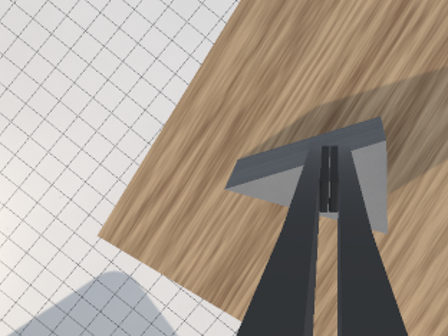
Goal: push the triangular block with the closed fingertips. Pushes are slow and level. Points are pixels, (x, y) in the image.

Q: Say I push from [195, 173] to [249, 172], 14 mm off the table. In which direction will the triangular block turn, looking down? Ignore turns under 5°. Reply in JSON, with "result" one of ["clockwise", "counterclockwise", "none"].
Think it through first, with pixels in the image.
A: In the image, it goes mostly right.
The center of mass is at [332, 172].
The push's line passes through the center of mass.
Pushing right, through the center of mass, slides it with almost no turn.
Answer: {"result": "none"}
